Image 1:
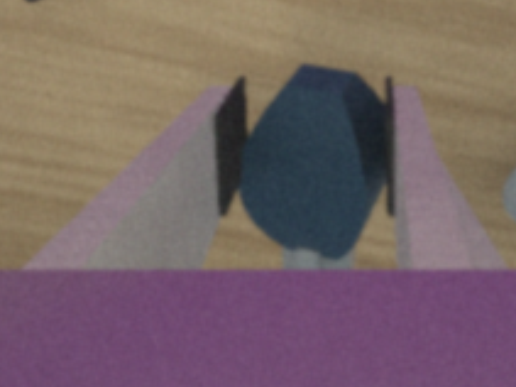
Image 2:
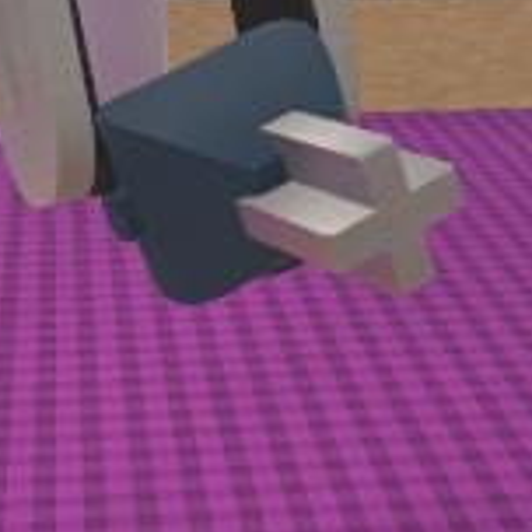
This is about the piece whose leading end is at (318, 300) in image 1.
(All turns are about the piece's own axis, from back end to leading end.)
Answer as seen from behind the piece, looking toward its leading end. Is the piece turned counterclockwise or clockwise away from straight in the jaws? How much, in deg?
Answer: 15.9° clockwise
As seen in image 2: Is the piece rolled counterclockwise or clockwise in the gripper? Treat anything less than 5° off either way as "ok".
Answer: Counterclockwise
